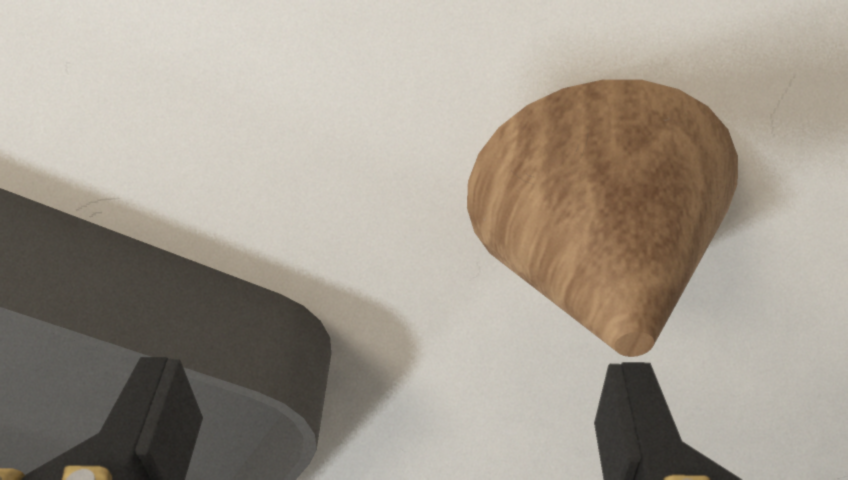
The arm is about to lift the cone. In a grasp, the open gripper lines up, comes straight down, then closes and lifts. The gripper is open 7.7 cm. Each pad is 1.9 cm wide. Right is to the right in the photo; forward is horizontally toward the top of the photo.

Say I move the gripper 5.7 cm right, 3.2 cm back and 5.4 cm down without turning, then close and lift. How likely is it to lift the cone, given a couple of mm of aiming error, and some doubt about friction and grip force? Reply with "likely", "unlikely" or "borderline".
borderline

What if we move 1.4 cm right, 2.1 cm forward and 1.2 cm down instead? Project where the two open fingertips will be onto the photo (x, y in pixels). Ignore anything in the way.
(259, 266) and (684, 269)

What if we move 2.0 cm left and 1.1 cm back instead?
(105, 418) and (489, 423)

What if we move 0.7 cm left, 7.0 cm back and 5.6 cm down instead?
(266, 372) and (513, 374)

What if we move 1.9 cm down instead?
(216, 314) and (586, 317)

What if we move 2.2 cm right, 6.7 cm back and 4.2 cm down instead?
(352, 407) and (616, 411)

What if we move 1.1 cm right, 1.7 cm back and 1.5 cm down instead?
(274, 377) and (626, 381)

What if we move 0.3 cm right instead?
(209, 388) and (617, 393)
